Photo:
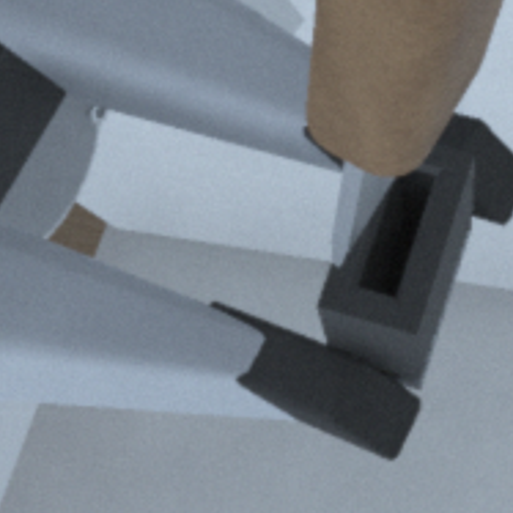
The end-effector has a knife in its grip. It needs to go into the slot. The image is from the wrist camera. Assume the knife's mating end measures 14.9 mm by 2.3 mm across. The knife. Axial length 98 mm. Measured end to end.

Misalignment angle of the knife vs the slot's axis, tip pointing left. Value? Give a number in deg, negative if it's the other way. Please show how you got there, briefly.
Tip at [366, 215]
50 mm back along its center line: [404, 44]
If it were straight, that would be at [339, 39]
The difference has a component of 63.4 px right
At about 10.56 px/mm, that's 63.4 / 10.56 = 6.0 mm
Its back end leans asin(6.0 / 50) = 7° that way, so its tip points left
Final answer: 7
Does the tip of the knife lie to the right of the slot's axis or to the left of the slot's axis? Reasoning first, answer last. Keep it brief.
Tip at [366, 215], slot at [397, 228]
Gap along the axis ≈ 12.4 mm
Pushed straight in, it lands at [370, 246]
Its miss has a component of 28.6 px left
Scale that way ≈ 7.56 px/mm
Offset = 28.6 / 7.56 = 3.8 mm
Final answer: Left
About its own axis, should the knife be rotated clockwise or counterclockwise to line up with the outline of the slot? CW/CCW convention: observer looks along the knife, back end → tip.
Counterclockwise
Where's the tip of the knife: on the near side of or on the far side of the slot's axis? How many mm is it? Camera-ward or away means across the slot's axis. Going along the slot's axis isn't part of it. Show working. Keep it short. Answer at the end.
Tip at [366, 215], slot at [397, 228]
Gap along the axis ≈ 12.4 mm
Pushed straight in, it lands at [370, 246]
Its miss has a component of 14.9 px to the near side
Scale that way ≈ 7.18 px/mm
Offset = 14.9 / 7.18 = 2.1 mm
Final answer: Near side, 2.1 mm
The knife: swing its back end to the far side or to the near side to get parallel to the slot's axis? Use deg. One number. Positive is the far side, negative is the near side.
1
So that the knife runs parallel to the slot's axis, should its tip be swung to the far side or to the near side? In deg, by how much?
Near side, 1°
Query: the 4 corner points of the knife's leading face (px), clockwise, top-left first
[391, 165], [399, 169], [339, 267], [331, 262]
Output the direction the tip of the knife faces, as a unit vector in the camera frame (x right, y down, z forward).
[-0.14, 0.42, 0.90]
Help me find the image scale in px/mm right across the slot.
7.5
